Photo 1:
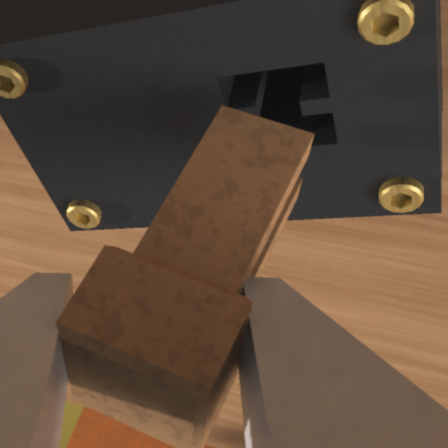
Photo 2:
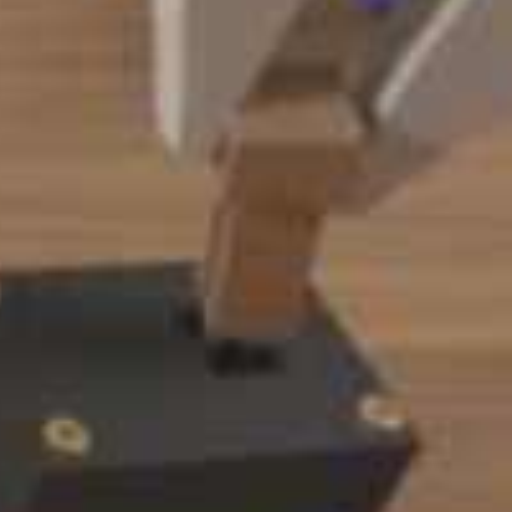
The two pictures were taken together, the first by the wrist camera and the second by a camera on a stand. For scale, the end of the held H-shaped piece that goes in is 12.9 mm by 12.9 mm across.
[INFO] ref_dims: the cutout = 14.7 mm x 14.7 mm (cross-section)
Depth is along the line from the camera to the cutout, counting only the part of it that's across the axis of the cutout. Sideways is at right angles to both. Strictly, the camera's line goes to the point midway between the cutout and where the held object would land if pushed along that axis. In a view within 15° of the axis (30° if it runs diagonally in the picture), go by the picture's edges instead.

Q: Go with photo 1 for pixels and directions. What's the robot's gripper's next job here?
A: Tilt the held H-shaped piece's rear end 13° right, pivoting on its tip. Turn it 19° counterclockwise, as seen from its rear end. Move the held H-shaped piece 1 mm right and 1 mm closer to the camera. Then push it straight in.

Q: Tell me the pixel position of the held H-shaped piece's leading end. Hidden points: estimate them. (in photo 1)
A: (262, 150)

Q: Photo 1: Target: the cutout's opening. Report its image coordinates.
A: (278, 111)

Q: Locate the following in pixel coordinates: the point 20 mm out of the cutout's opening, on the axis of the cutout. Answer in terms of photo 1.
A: (259, 216)

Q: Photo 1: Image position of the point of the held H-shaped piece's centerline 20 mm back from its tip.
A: (206, 254)

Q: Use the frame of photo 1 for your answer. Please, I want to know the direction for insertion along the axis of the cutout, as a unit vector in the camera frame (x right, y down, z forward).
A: [0.25, -0.81, 0.53]

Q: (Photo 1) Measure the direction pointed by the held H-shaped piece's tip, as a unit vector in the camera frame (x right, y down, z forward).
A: [0.46, -0.76, 0.46]

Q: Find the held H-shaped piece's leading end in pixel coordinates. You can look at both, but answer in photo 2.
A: (244, 312)

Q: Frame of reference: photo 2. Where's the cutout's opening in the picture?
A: (233, 341)

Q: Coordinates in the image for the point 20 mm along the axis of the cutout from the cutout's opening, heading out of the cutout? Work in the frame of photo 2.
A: (283, 247)

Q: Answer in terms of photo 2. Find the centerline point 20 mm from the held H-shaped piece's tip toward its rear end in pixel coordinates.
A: (265, 215)

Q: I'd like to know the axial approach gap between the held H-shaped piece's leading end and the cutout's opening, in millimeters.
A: 7

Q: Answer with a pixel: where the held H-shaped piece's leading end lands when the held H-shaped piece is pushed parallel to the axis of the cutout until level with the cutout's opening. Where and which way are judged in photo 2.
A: (227, 345)

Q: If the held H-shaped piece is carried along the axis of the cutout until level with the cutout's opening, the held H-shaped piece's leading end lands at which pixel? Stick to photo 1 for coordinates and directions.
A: (269, 116)

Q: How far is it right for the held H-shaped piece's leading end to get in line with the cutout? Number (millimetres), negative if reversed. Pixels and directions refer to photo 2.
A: 1

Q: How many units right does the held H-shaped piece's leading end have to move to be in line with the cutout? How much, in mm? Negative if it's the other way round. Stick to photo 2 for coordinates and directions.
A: 1
